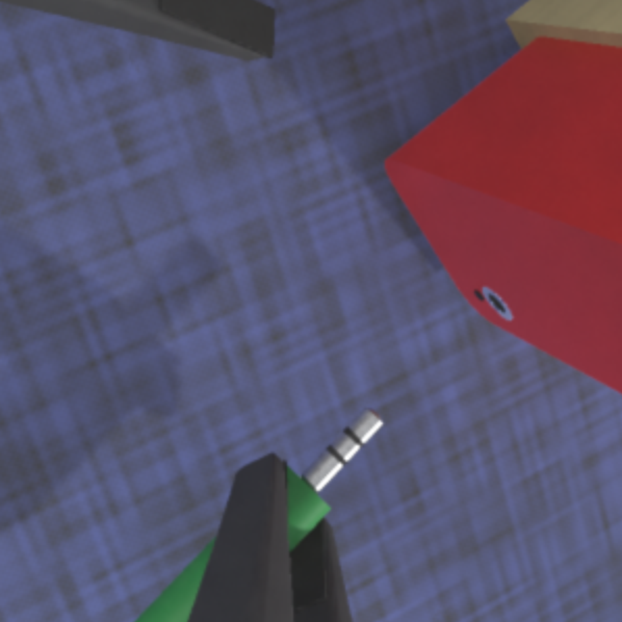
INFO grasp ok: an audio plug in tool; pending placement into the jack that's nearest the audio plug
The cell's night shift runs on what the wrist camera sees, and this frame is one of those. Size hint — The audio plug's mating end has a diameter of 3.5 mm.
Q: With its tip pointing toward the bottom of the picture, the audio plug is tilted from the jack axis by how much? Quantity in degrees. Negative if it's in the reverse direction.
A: -6
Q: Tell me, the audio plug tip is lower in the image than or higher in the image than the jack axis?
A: Lower
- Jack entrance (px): [497, 303]
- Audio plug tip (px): [376, 413]
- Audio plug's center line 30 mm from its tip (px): [228, 569]
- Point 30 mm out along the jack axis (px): [343, 435]
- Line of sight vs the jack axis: 74°
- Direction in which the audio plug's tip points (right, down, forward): [0.70, -0.70, 0.14]
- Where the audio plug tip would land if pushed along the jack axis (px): [501, 305]
